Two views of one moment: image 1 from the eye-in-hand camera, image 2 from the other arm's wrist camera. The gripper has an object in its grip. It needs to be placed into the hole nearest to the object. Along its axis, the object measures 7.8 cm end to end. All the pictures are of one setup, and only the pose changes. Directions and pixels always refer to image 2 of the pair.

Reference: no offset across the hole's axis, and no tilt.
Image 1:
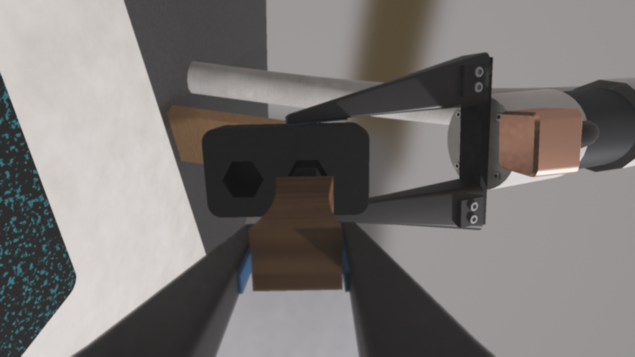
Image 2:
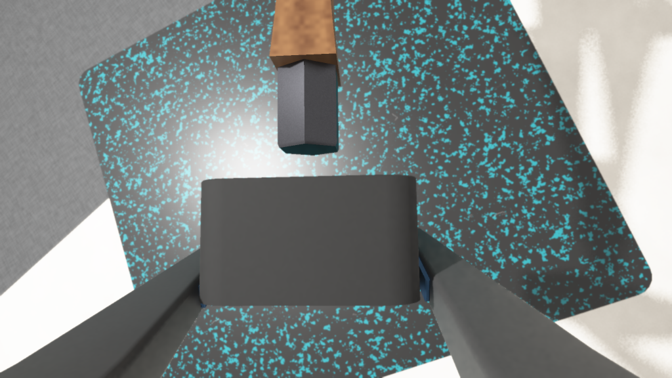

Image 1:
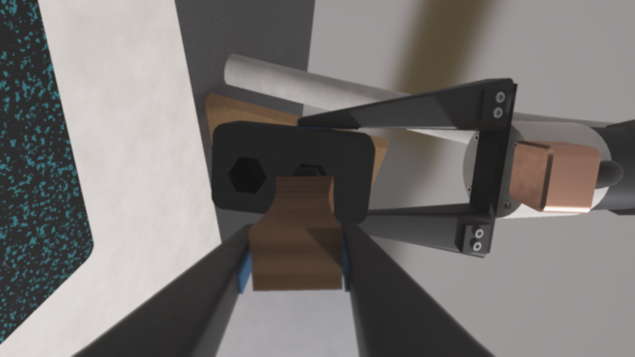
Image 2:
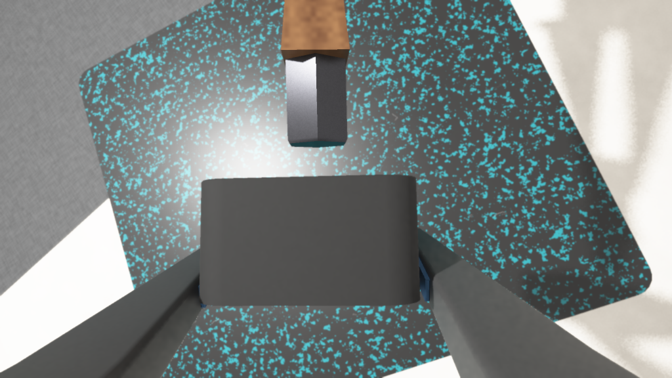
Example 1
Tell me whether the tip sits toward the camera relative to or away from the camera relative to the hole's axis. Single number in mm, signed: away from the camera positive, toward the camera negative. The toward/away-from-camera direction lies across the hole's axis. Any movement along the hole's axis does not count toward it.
-0.3
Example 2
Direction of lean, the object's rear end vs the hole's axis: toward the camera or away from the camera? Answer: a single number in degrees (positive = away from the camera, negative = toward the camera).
-6
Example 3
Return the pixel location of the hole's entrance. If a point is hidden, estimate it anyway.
x=309, y=190
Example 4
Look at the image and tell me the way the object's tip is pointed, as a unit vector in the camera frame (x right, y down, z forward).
[0.03, 1.00, 0.01]

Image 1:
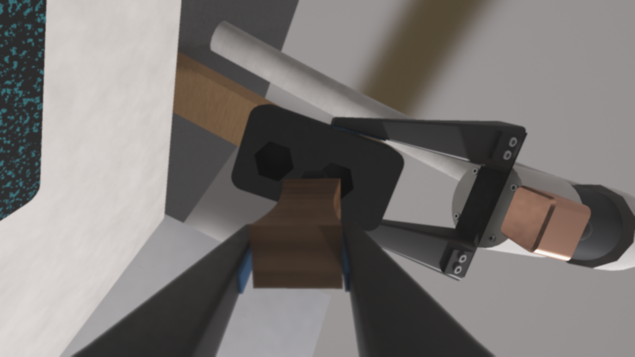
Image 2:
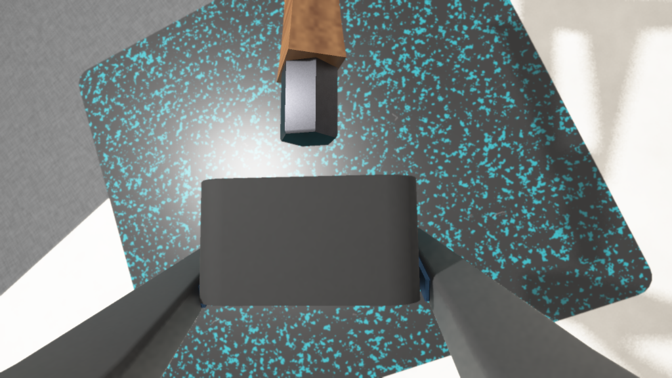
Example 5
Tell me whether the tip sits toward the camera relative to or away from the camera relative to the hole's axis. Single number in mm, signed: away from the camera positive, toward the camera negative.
9.5
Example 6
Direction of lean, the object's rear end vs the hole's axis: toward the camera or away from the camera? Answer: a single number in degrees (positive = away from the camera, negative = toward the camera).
3
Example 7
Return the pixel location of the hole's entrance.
x=309, y=190
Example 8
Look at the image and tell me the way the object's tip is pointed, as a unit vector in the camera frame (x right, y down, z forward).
[0.00, 0.99, -0.14]
